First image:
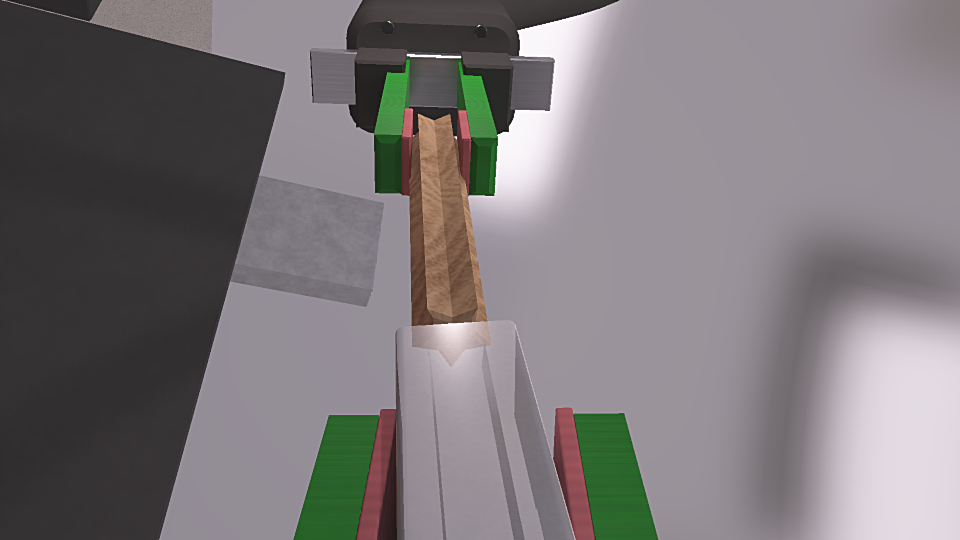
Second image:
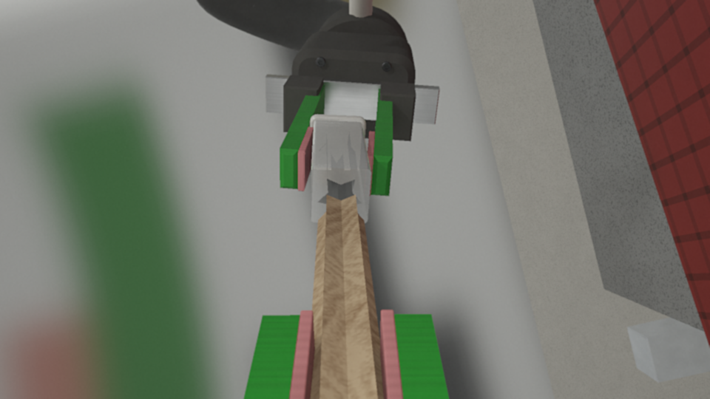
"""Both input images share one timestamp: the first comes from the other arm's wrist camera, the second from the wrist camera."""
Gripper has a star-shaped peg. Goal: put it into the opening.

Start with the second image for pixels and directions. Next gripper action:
Swing the star-shaped peg's back end 6° farther from the camera, pivoting on its tip. Turn it 2° clockwise, as seen from its back end. Then push it straight in.
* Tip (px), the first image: [452, 338]
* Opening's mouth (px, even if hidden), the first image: [457, 375]
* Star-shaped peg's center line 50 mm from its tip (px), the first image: [440, 206]
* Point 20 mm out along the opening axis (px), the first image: [449, 313]
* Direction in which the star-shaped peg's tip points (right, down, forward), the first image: [0.09, 0.55, -0.83]
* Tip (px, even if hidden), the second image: [341, 212]
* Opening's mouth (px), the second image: [340, 196]
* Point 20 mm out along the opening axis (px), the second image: [341, 225]
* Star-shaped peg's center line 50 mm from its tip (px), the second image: [343, 294]
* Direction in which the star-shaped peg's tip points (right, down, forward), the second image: [-0.04, -0.36, 0.93]
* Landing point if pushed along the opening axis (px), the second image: [340, 196]
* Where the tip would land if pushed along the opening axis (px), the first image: [457, 374]
